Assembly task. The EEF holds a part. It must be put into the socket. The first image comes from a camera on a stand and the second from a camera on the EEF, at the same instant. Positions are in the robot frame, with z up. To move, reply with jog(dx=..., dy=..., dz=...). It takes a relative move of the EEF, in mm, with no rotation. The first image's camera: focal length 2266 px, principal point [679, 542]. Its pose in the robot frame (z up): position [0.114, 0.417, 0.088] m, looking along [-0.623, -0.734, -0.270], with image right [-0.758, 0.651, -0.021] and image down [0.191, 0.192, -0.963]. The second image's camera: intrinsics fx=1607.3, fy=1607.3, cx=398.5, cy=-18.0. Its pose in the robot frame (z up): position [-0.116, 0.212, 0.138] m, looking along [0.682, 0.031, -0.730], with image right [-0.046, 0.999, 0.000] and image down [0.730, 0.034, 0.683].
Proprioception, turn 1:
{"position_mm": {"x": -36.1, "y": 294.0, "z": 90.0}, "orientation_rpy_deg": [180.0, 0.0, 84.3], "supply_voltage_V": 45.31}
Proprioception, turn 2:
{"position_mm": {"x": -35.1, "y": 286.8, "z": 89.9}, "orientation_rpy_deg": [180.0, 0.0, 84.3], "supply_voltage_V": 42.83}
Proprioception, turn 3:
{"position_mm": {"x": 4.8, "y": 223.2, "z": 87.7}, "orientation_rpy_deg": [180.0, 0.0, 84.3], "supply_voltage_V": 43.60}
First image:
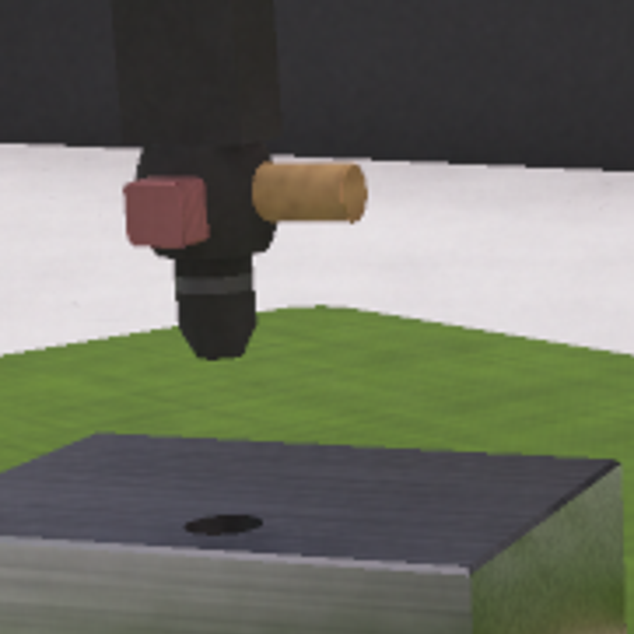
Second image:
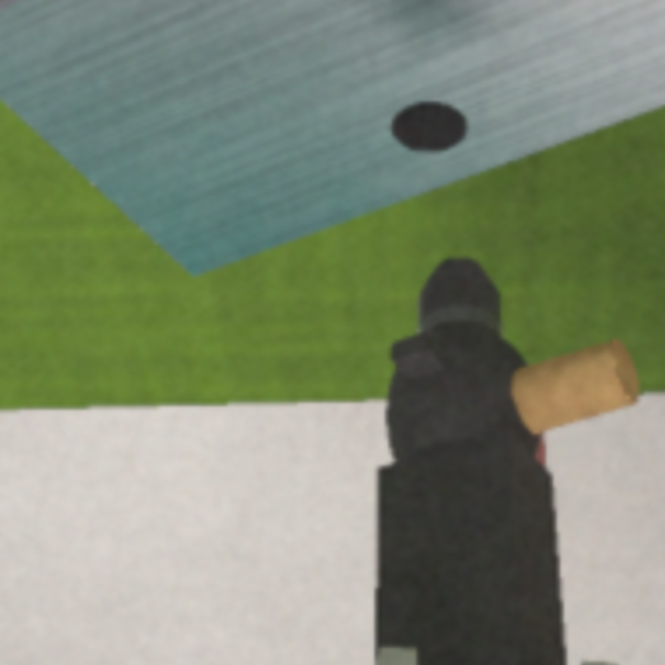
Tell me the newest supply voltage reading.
43.60 V
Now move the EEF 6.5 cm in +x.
jog(dx=65.0, dy=0.0, dz=0.0)
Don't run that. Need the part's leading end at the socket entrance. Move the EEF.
jog(dx=-0.4, dy=-2.5, dz=-17.6)
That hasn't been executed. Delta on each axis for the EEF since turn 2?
{"x": 39.9, "y": -63.6, "z": -2.2}
